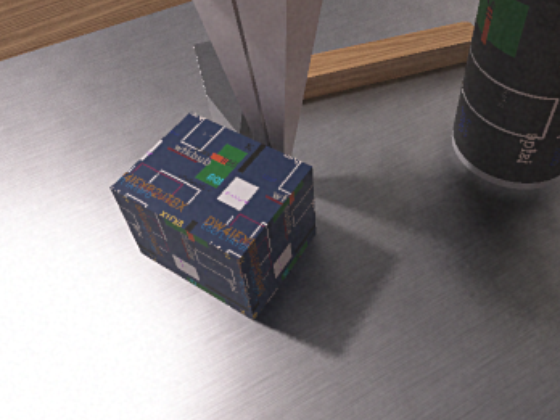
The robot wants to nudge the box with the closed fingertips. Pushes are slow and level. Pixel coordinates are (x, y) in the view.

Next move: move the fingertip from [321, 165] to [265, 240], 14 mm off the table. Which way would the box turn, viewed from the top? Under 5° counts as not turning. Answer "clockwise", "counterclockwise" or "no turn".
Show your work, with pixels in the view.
In the view, it goes mostly down.
The center of mass is at [221, 212]. Projected to the push's height, it's at [225, 227].
The push's line passes right of the center of mass.
Pushing down, right of the center of mass, turns it clockwise.
Answer: clockwise
